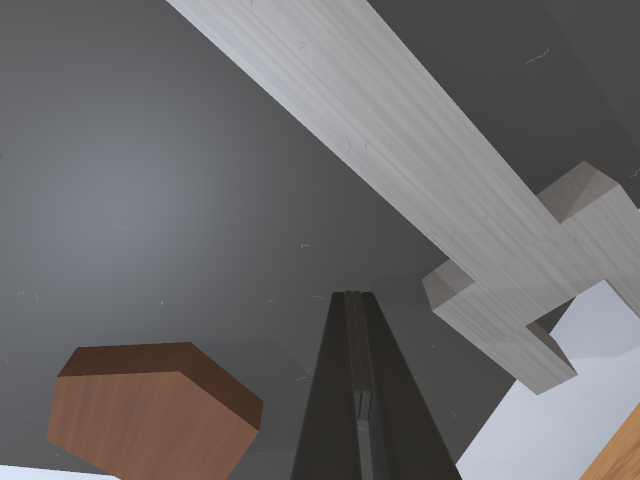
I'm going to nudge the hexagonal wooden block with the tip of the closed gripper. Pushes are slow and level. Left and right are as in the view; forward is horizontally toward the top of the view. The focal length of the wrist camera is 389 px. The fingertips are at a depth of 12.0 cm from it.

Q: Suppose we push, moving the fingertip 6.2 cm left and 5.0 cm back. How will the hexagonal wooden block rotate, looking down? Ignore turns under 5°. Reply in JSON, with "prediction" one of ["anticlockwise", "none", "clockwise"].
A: {"prediction": "none"}
